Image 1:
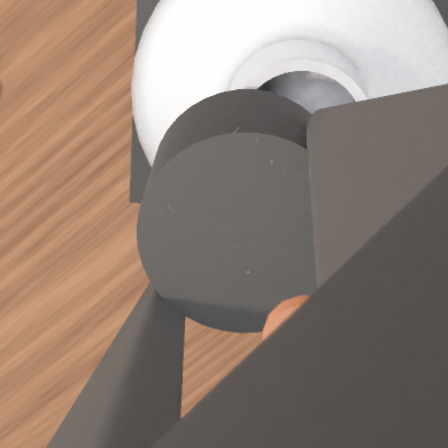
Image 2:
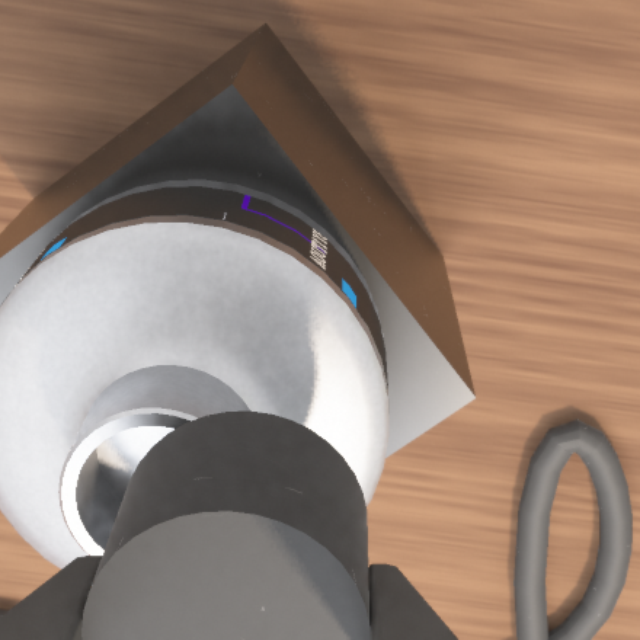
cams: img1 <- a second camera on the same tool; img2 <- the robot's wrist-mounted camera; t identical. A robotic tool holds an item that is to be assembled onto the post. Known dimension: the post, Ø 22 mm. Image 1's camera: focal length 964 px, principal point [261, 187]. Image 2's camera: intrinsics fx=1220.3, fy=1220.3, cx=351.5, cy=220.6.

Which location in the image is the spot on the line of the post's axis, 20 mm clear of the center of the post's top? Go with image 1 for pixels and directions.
[308, 176]
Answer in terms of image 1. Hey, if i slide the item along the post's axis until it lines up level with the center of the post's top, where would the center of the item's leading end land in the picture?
[246, 174]
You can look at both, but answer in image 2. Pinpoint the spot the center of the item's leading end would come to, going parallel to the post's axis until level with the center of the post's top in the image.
[247, 511]
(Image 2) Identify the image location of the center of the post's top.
[155, 499]
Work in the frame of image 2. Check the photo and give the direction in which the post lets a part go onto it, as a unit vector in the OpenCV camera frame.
[0.00, -0.28, 0.96]
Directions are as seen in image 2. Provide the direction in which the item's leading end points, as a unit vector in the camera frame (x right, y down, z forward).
[0.00, -0.28, 0.96]
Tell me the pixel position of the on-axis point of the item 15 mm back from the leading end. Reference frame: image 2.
[232, 599]
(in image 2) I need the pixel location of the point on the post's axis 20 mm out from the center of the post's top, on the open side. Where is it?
[123, 602]
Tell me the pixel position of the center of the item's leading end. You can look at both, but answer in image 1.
[246, 179]
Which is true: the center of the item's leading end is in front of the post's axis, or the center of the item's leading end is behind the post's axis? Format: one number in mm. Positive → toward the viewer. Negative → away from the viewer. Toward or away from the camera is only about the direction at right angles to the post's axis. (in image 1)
-6.0
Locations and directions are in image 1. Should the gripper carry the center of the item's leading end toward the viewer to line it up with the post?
Yes
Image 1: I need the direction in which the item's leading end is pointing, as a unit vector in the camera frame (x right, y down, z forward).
[-0.01, -0.34, 0.94]
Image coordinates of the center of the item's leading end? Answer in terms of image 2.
[245, 521]
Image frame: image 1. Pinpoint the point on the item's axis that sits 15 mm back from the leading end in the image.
[246, 217]
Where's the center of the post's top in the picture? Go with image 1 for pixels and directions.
[301, 131]
